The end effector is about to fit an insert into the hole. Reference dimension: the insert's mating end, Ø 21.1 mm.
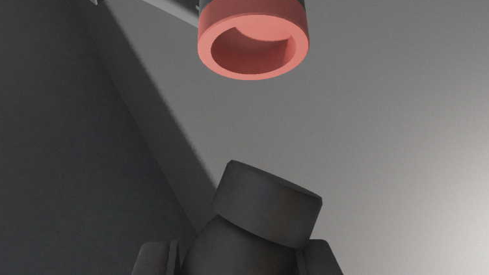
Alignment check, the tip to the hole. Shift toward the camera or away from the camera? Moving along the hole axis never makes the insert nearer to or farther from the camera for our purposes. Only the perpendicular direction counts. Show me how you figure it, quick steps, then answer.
Tip at (275, 178), hole at (253, 51)
Gap along the axis ≈ 33.8 mm
Pushed straight in, it lands at (266, 47)
Its miss has a component of 2.4 px toward the camera
Scale that way ≈ 2.36 px/mm
Offset = 2.4 / 2.36 = 1.0 mm
Answer: Away

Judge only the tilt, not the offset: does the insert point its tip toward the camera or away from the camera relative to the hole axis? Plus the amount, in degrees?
Toward, 22 deg
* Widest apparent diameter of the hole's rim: 86 px
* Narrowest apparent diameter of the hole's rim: 51 px
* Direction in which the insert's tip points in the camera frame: [0.37, -0.92, 0.07]
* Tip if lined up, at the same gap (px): (259, 180)
